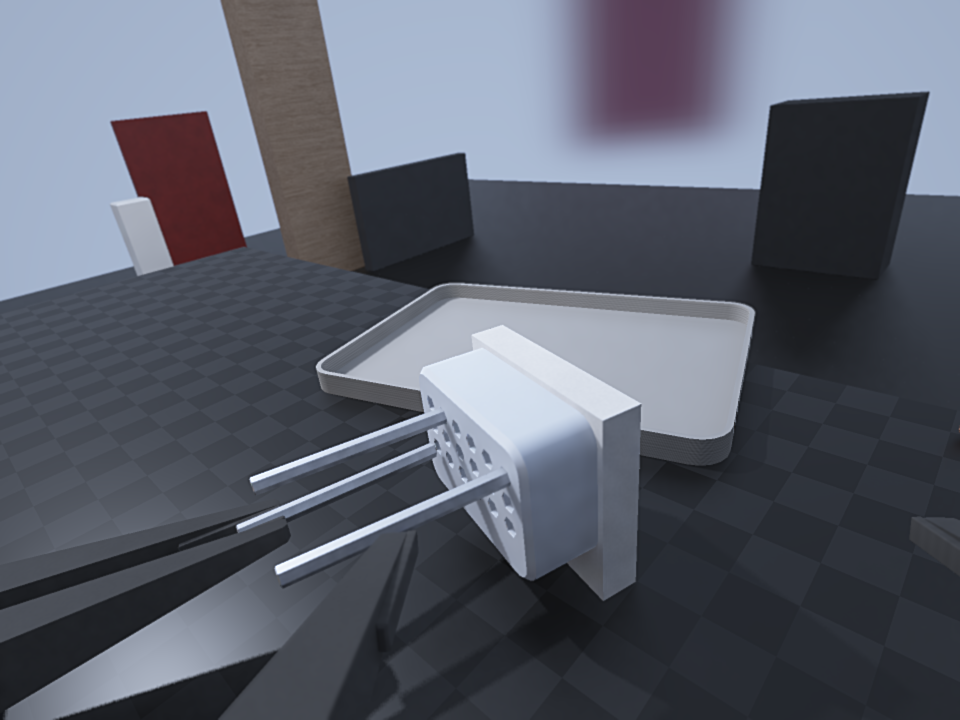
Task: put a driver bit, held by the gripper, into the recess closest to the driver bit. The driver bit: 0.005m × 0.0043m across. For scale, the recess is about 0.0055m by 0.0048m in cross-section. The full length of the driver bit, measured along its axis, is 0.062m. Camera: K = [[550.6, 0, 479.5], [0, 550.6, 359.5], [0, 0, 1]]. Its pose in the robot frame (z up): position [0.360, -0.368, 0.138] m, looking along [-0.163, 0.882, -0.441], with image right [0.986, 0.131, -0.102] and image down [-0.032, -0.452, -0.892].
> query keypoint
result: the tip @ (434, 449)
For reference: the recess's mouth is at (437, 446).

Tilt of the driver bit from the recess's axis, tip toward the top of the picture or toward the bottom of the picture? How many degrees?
2° up
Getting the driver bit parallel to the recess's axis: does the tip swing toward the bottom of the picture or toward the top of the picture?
Down
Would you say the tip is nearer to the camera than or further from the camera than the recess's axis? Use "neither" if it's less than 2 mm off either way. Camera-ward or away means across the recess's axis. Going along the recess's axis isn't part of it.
neither
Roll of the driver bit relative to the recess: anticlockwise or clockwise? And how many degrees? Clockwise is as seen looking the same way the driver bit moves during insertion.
Hard to tell from this view: probably between 13° clockwise and 18° anticlockwise. I'd look again from closer, or from another side.
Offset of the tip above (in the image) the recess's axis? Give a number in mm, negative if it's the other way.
-0.5
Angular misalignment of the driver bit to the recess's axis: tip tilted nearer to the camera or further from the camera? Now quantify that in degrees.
6° further
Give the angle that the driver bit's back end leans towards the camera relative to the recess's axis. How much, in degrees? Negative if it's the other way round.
+6
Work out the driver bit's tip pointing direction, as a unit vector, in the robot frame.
[0.74, 0.67, -0.04]
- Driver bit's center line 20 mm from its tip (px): (379, 473)
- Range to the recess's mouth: 18.6 cm
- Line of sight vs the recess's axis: 74°
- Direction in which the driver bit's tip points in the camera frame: [0.82, -0.29, 0.49]
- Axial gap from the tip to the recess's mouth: 1.6 mm
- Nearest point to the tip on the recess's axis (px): (433, 448)
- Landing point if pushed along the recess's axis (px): (438, 447)
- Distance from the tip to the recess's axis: 0.6 mm
